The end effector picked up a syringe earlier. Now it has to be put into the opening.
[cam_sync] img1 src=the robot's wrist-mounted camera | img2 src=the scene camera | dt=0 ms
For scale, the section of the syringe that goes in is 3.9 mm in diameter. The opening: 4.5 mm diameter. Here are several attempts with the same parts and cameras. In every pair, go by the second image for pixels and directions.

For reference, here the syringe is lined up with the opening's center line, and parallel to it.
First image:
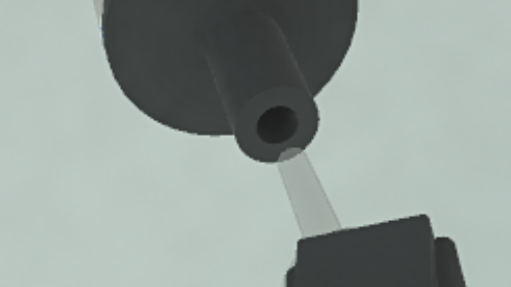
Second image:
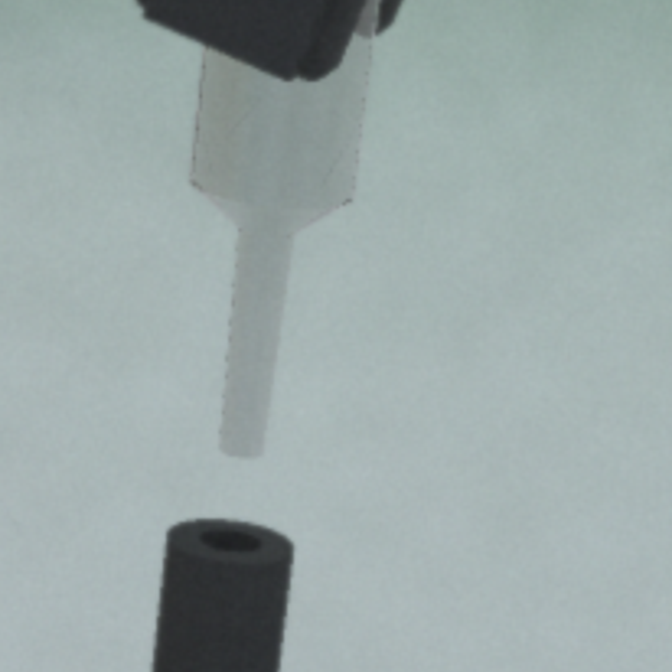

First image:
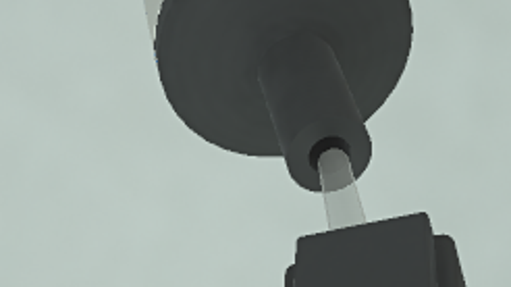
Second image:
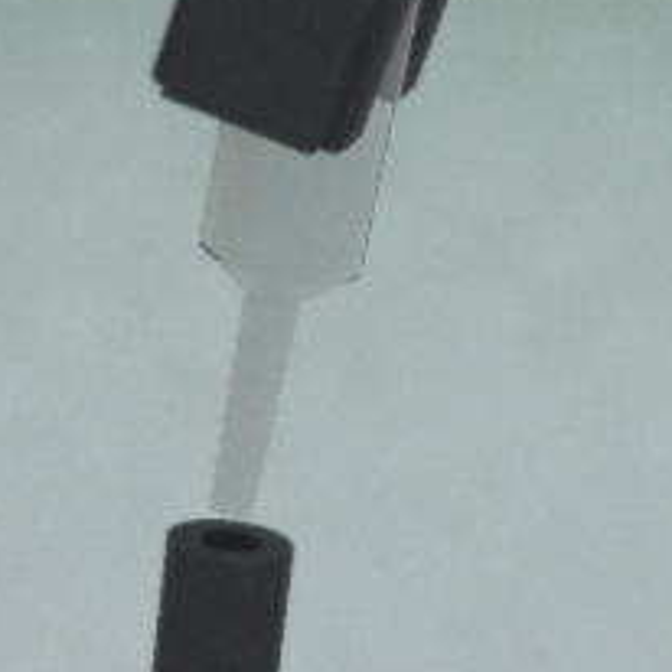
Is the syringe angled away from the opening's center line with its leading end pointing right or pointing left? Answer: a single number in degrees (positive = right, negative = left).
-4
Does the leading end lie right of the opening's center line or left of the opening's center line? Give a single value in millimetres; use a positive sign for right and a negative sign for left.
-0.2
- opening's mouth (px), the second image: (230, 540)
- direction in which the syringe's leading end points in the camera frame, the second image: [-0.14, 0.92, 0.35]
